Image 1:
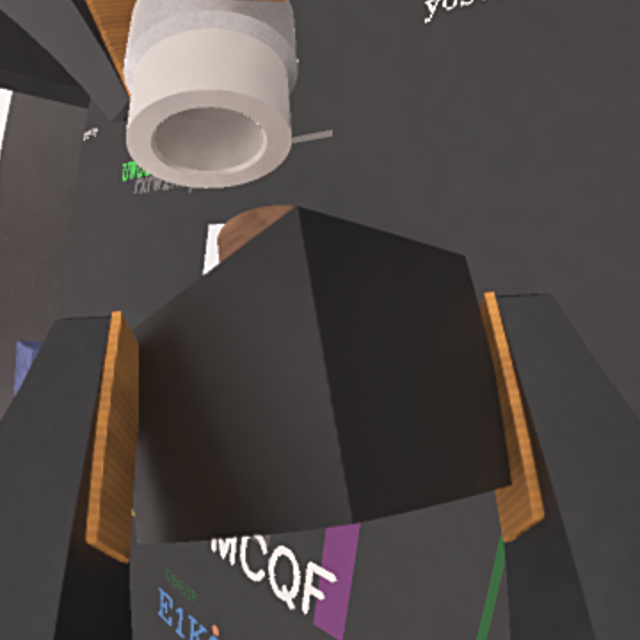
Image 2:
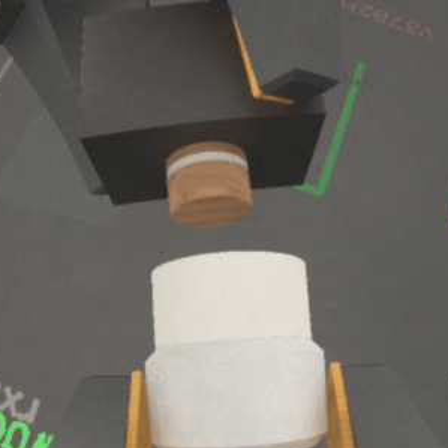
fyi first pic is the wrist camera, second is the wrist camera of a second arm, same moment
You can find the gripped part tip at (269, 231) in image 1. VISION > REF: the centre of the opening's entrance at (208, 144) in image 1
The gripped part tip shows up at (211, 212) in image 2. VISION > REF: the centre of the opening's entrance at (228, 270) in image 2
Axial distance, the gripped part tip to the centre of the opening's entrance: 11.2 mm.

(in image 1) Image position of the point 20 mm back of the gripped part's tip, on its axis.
(294, 393)
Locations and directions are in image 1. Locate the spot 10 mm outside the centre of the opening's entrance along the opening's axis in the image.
(208, 213)
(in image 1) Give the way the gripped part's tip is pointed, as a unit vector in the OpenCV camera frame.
[-0.16, -0.92, 0.36]
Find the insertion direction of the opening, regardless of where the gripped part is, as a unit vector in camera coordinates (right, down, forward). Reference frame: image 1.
[-0.07, -0.93, 0.37]
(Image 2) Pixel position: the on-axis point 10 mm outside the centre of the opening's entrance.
(224, 202)
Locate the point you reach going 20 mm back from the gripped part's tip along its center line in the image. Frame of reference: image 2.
(200, 108)
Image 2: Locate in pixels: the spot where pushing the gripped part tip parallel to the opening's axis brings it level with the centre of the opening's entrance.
(215, 282)
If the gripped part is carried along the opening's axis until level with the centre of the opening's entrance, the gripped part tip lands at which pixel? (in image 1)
(266, 155)
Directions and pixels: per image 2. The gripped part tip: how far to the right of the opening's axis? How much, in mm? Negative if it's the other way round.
-2
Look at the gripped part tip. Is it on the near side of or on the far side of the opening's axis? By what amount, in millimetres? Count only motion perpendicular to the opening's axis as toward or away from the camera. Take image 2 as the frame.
8 mm to the far side
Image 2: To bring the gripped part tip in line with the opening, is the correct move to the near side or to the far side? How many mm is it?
8 mm to the near side
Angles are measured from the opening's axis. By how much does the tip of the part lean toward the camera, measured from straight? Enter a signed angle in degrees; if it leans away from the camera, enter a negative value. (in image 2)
4°
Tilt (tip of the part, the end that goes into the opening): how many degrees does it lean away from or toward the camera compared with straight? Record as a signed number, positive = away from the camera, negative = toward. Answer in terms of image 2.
-4°
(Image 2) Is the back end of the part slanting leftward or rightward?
It slants leftward.
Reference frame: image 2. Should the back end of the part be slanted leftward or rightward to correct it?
It should be slanted rightward.
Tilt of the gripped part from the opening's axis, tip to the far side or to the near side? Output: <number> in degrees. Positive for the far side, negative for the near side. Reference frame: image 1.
0
